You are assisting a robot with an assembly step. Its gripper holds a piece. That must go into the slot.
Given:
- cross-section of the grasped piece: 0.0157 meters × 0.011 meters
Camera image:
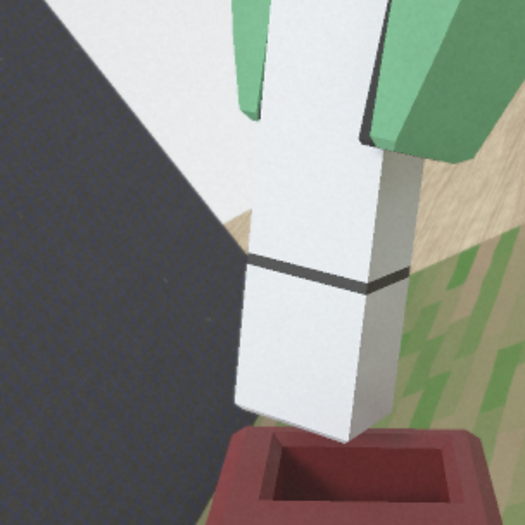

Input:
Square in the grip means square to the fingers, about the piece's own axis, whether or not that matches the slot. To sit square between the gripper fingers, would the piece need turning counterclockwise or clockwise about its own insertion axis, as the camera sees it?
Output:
Clockwise
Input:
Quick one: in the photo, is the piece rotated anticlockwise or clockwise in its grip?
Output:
It's rotated anticlockwise in its grip.
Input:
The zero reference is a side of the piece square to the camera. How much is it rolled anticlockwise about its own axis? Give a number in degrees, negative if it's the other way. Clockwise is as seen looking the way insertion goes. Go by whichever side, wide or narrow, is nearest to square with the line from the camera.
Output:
-29
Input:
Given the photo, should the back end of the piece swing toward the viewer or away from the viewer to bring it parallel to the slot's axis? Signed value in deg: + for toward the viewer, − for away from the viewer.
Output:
0
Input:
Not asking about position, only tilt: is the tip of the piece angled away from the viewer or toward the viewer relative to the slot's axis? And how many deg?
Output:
0°
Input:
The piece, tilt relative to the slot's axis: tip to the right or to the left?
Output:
left
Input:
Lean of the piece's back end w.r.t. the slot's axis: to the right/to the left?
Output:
right
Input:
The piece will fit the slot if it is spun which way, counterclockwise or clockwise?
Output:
counterclockwise
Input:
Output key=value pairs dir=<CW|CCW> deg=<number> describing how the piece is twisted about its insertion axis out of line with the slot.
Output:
dir=CW deg=28
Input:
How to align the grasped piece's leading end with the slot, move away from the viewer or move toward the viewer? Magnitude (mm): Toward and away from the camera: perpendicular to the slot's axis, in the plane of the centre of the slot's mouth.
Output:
toward, 3.4 mm
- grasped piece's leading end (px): [313, 413]
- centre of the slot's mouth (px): [361, 464]
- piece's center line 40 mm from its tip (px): [349, 83]
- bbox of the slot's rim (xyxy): [271, 436, 451, 497]
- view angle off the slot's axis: 64°
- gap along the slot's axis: 5.1 mm
